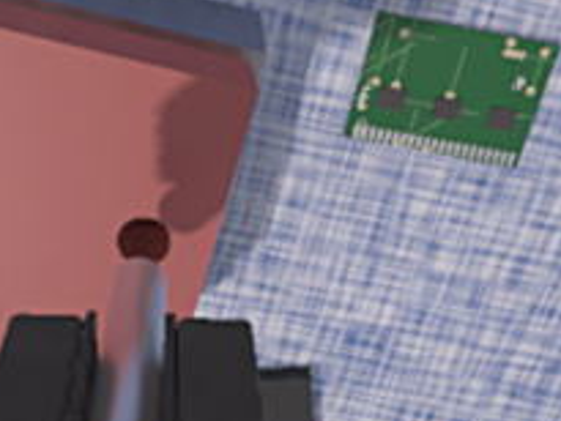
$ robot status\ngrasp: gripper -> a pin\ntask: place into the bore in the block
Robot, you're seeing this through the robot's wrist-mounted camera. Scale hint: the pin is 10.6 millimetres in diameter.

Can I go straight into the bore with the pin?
Yes. It's lined up and straight, so slide it straight in.
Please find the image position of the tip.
(139, 283)
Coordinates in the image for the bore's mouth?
(143, 241)
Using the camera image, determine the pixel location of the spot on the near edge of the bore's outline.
(146, 216)
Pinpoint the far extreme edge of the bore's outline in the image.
(141, 266)
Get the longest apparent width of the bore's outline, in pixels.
55 px
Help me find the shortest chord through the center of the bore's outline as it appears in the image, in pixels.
50 px
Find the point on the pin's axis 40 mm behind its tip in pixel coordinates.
(126, 413)
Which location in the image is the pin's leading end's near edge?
(141, 258)
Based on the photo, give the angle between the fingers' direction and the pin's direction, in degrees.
0 deg
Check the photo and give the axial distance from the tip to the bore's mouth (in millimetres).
17.4 mm
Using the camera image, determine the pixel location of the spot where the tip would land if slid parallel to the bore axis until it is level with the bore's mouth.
(143, 242)
